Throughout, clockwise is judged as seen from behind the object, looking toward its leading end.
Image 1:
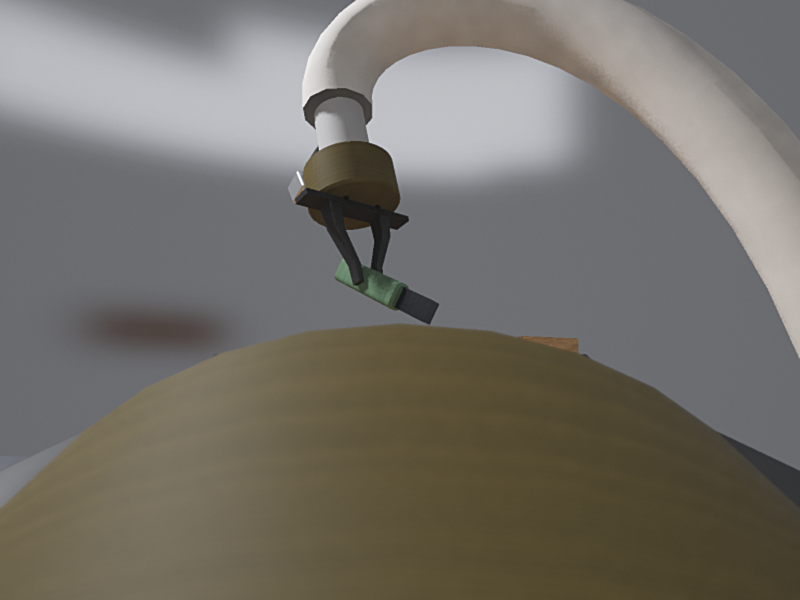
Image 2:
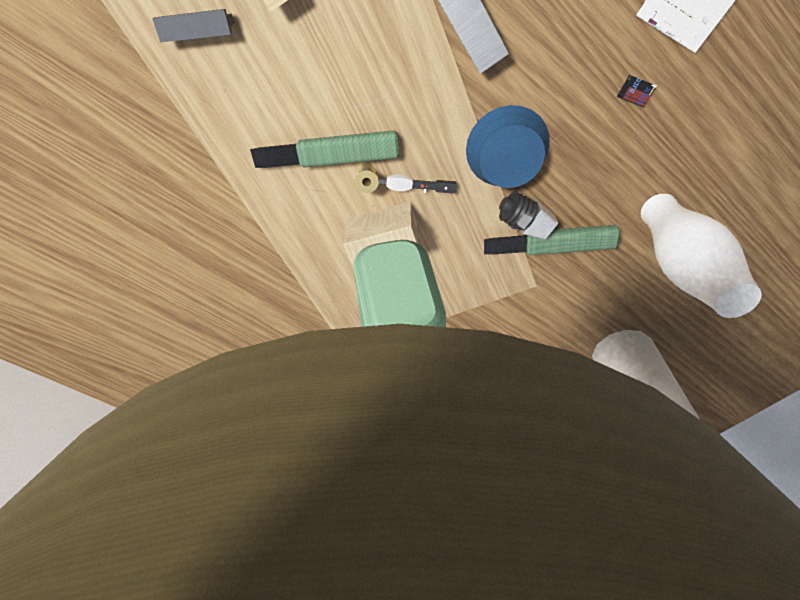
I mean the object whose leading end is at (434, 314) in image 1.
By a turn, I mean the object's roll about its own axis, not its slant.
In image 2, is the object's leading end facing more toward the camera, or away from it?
Away

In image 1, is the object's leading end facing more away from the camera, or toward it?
Toward

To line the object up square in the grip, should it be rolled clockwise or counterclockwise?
Clockwise
